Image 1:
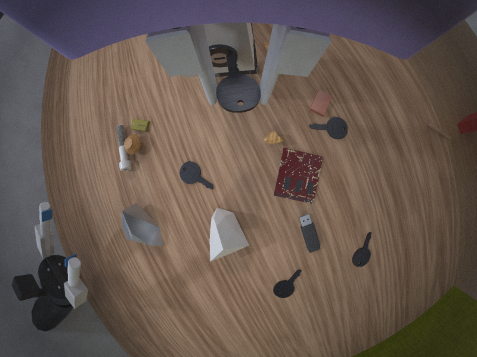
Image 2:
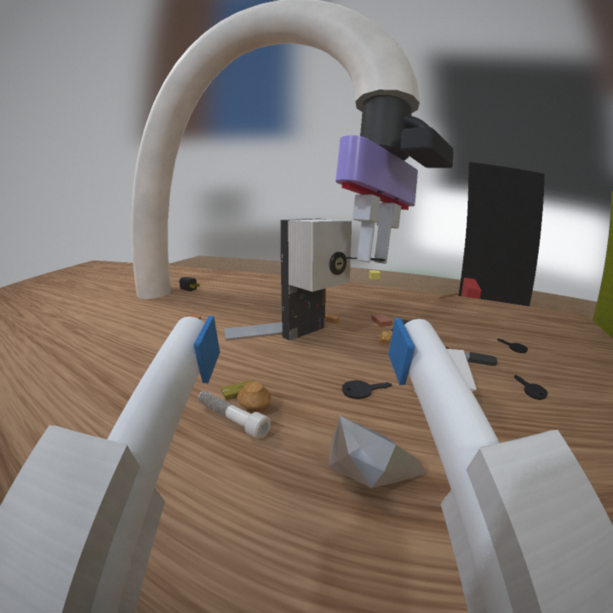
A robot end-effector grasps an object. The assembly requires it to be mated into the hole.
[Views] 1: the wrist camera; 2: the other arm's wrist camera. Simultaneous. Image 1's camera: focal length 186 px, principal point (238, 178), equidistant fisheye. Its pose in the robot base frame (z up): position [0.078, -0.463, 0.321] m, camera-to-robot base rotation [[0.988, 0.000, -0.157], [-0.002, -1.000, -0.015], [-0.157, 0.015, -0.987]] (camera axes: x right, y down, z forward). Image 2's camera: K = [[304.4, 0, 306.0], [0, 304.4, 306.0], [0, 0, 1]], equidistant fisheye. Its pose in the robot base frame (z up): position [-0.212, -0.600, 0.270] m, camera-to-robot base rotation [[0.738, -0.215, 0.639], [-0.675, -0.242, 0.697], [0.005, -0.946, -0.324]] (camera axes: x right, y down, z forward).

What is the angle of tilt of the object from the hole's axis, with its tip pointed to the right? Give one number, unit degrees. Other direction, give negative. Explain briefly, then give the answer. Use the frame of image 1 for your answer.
Tip at (231, 53)
30 mm back along its center line: (237, 85)
If it were straight, that would be at (230, 88)
The difference has a component of 6.3 px to the right
At about 1.55 px/mm, that's 6.3 / 1.55 = 4.1 mm
Its back end leans asin(4.1 / 30) = 8° that way, so its tip points to the left
Answer: -8
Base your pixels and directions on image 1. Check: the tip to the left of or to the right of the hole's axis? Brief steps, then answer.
Tip at (231, 53), hole at (219, 58)
Gap along the axis ≈ 0.4 mm
Pushed straight in, it lands at (231, 52)
Its miss has a component of 11.3 px to the right
Scale that way ≈ 1.37 px/mm
Offset = 11.3 / 1.37 = 8.2 mm
Answer: Right
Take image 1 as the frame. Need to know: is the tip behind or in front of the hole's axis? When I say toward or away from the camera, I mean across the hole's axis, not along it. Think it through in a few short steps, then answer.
Image 1: tip at (231, 53), hole at (219, 58)
Image 2: tip at (345, 257), hole at (339, 263)
Let g be the gap along the axis, d the offset away from image 1's camera, and s the offset to the right in image 1
s ≈ 8.2 mm
In image 1 it looks -4.4 mm out along the axis: 0.81 g + 0.59 d - 0.02 s = -4.4
In image 2 it looks -7.9 mm across the axis (down is positive): 1.0 d - 0.01 s = -7.9
Solving: g = 0.5 mm, d = -7.8 mm
Answer: In front
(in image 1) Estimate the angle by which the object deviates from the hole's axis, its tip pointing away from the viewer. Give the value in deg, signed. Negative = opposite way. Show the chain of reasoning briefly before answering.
Tip at (231, 53)
30 mm back along its center line: (237, 85)
If it were straight, that would be at (230, 88)
The difference has a component of 2.4 px toward the viewer
At about 0.69 px/mm, that's 2.4 / 0.69 = 3.5 mm
Its back end leans asin(3.5 / 30) = 7° that way, so its tip points away from the viewer
Answer: 7
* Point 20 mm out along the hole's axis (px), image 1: (218, 80)
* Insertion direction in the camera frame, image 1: [0.00, -1.00, -0.01]
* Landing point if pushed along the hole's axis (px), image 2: (345, 257)
